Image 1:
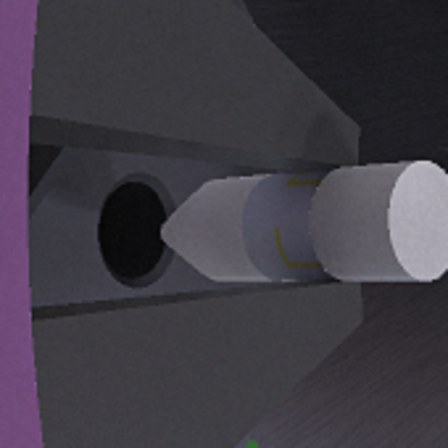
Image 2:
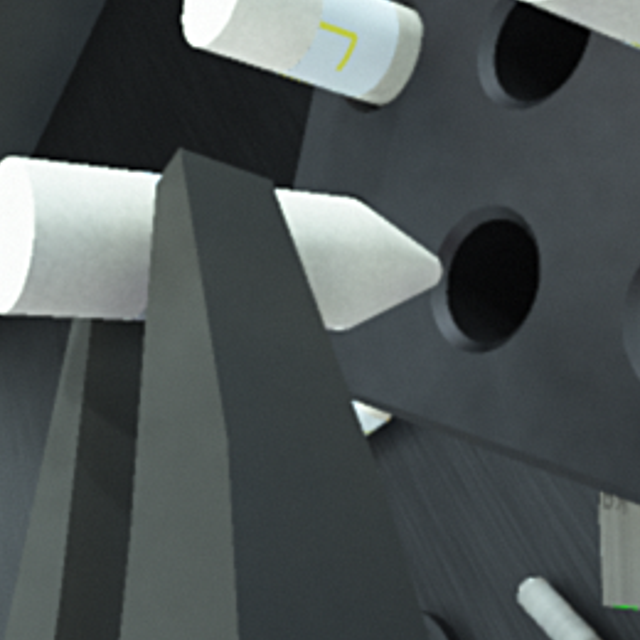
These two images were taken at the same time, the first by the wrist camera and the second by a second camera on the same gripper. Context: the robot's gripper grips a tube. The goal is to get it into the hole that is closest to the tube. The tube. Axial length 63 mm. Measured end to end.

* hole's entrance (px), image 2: (482, 278)
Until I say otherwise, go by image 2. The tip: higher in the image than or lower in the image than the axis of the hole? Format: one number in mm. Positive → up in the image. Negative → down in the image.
-0.7
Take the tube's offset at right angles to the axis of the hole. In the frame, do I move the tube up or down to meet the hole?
up
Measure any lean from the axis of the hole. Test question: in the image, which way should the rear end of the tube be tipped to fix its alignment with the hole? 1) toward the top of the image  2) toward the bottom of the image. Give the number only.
1
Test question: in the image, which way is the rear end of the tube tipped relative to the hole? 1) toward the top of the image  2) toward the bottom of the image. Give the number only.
2
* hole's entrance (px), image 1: (139, 230)
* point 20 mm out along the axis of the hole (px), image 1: (207, 233)
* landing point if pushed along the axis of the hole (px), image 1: (135, 230)
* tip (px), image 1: (169, 232)
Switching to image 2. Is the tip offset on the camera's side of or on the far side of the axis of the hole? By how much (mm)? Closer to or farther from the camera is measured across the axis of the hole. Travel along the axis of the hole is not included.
camera's side, 0.8 mm
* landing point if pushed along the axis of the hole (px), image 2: (485, 284)
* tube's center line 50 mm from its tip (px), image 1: (360, 223)
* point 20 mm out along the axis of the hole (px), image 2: (376, 253)
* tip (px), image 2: (430, 271)
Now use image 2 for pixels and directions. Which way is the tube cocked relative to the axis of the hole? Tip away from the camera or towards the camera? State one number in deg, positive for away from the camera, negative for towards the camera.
1
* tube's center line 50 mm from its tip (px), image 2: (110, 244)
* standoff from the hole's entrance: 10.5 mm
